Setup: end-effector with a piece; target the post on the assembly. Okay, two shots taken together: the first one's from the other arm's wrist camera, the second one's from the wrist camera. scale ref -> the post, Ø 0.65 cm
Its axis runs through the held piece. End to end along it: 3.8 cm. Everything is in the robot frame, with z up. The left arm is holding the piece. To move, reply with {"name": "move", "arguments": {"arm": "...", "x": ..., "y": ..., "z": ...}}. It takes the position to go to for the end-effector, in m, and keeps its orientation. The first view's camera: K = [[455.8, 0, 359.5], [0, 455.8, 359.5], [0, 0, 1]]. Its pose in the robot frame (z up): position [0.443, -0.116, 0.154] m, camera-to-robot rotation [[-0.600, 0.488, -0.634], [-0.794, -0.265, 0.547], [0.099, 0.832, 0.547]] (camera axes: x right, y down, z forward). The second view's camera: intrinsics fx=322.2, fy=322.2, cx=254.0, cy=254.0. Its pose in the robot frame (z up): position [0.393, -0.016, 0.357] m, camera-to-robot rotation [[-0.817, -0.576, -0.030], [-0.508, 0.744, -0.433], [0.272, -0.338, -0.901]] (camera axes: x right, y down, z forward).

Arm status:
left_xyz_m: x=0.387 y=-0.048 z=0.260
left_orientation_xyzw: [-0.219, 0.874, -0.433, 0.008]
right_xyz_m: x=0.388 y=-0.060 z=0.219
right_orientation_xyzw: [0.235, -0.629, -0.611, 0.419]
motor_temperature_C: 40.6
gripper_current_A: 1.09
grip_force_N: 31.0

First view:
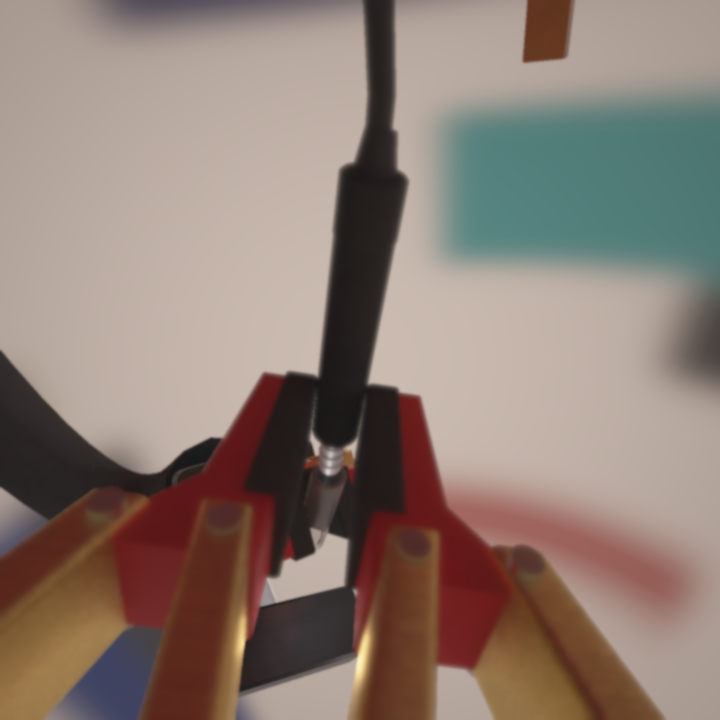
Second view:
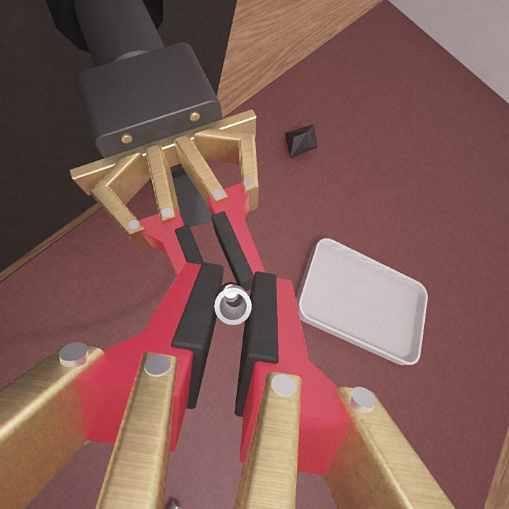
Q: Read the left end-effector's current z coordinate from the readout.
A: 0.260 m
